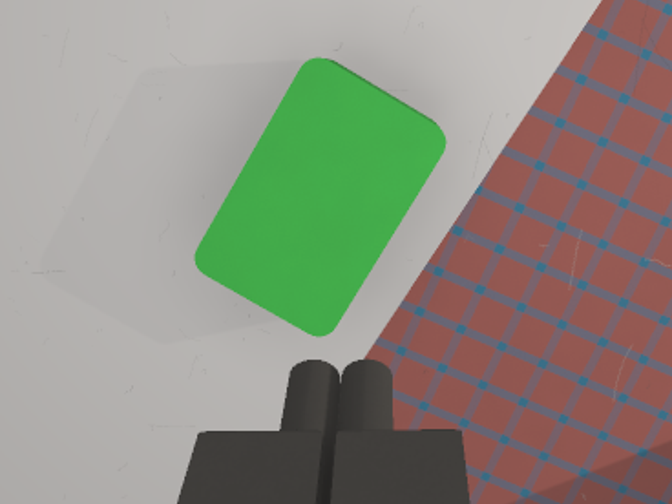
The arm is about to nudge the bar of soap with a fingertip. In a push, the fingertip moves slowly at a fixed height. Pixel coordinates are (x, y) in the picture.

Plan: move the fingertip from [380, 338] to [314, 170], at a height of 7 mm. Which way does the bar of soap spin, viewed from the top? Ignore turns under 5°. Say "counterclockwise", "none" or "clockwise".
clockwise
